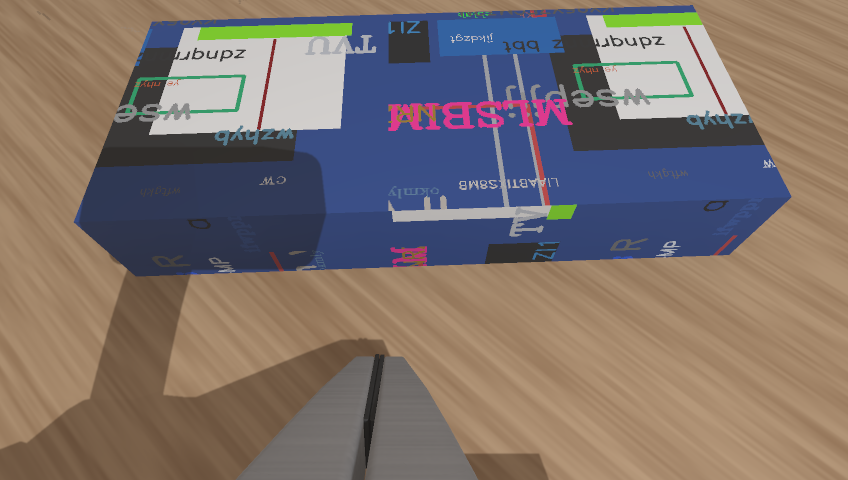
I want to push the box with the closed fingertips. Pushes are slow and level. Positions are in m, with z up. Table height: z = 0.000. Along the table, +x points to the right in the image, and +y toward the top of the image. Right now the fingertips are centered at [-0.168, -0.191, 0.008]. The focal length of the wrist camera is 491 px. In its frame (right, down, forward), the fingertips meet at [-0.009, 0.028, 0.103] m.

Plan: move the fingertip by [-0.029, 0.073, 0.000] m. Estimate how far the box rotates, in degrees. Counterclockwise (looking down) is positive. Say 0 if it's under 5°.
-32
